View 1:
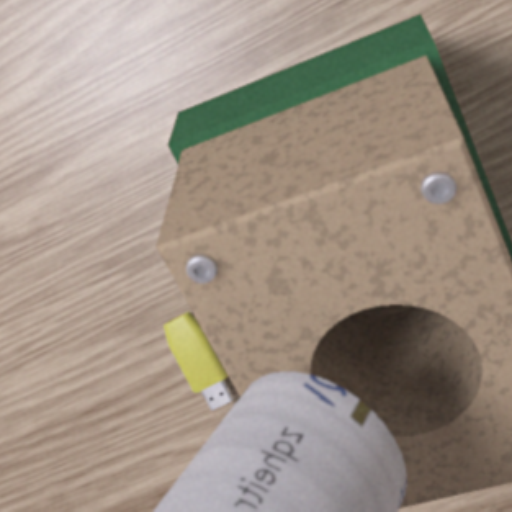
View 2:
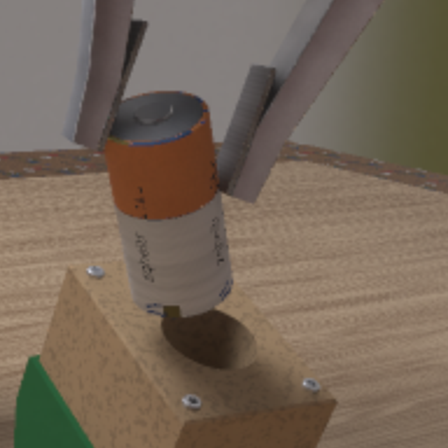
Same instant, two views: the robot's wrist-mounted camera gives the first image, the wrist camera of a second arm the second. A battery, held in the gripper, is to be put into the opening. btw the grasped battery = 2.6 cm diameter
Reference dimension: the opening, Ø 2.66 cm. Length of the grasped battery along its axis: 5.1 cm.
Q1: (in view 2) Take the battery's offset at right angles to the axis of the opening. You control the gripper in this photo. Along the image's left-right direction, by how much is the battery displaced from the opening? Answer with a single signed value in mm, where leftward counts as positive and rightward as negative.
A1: +11.1 mm
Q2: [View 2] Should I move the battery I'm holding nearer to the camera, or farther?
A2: I should move it farther.
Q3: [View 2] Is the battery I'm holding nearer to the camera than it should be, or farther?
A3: It's nearer than it should be.
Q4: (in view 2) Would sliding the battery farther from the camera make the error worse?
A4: No
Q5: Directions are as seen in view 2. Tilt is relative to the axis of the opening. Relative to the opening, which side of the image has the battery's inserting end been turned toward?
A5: Right
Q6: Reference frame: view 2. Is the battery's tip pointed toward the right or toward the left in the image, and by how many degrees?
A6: Toward the right, 23°
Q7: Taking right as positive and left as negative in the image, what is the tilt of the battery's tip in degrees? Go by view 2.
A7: 23°
